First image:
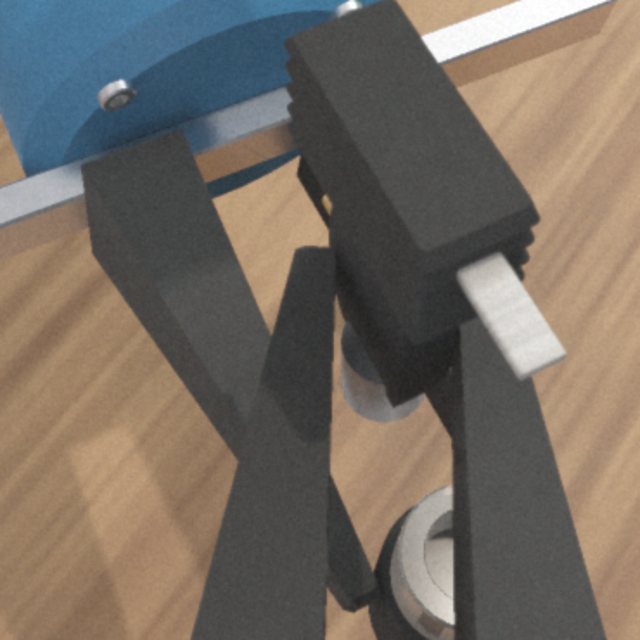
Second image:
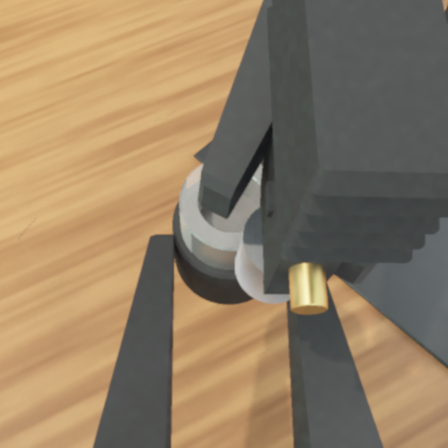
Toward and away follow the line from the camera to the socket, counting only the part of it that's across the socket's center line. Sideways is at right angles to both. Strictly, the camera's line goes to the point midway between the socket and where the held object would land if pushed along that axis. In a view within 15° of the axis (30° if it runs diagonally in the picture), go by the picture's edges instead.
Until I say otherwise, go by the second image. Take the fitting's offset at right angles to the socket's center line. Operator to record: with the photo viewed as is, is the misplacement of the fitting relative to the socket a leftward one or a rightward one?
Rightward
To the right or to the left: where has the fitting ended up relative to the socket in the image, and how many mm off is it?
To the right, 7.1 mm
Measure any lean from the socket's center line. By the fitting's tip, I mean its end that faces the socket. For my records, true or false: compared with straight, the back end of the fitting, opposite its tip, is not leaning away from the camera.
True
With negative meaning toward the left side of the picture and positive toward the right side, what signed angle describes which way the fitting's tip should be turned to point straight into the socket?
+3°
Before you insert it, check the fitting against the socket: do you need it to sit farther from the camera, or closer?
Farther
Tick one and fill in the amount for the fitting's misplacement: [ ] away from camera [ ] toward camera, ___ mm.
Toward camera, 17.4 mm
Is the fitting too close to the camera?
Yes.
